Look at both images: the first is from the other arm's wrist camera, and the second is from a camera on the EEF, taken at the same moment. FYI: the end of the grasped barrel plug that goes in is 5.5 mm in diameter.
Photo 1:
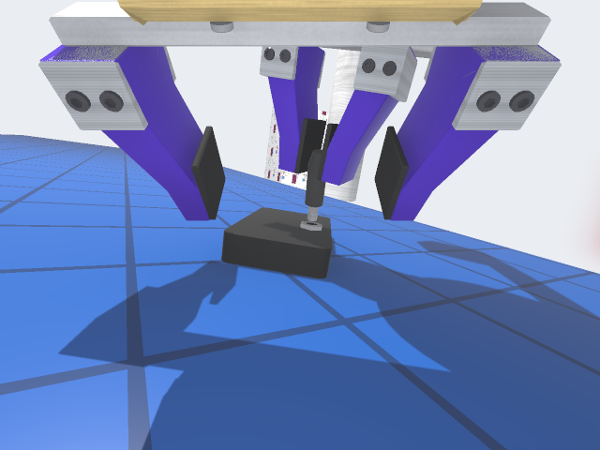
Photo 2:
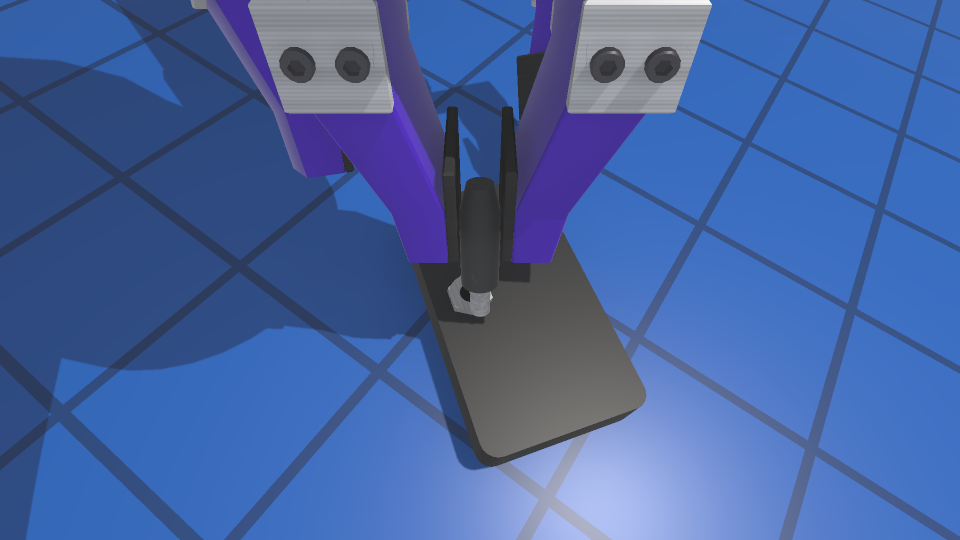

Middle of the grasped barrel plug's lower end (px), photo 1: (311, 220)
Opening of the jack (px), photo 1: (311, 223)
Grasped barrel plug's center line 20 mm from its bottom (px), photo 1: (315, 187)
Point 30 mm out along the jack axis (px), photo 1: (320, 167)
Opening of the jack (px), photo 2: (470, 292)
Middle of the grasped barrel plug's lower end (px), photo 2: (479, 312)
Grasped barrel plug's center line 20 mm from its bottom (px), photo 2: (479, 253)
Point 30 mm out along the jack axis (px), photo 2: (481, 230)
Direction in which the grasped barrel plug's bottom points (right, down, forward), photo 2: [0.00, 0.79, 0.61]
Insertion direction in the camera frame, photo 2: [-0.10, 0.52, 0.85]
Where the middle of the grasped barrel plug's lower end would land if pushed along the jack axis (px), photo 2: (479, 313)
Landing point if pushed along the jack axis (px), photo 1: (311, 221)
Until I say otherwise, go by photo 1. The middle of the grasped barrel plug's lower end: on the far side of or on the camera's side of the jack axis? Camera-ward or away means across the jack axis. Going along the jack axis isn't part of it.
Far side
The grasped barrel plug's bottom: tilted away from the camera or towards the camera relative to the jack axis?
Away
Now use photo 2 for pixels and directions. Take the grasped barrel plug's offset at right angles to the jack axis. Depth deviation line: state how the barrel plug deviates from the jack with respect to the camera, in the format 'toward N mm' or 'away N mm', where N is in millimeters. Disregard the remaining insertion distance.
toward 5.9 mm
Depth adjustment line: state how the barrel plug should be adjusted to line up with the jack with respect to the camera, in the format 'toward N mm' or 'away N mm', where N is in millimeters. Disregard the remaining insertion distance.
away 5.9 mm
